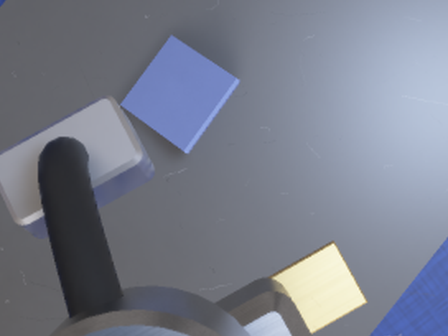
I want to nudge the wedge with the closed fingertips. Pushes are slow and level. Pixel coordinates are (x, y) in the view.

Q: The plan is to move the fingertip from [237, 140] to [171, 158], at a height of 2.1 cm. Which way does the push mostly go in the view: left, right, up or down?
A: left

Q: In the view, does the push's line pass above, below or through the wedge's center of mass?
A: Below it

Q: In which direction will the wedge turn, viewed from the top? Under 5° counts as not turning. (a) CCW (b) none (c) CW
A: c
